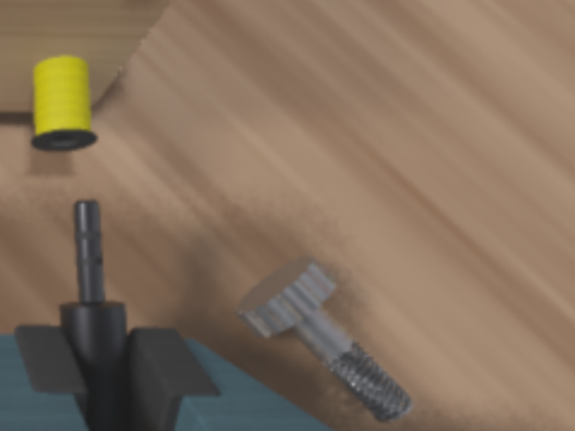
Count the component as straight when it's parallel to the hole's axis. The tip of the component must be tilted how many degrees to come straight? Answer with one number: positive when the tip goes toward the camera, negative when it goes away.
-14°
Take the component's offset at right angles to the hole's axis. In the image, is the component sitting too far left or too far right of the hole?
Right
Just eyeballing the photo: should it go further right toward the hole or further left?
It should go further left.
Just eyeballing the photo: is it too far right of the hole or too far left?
It's too far right.
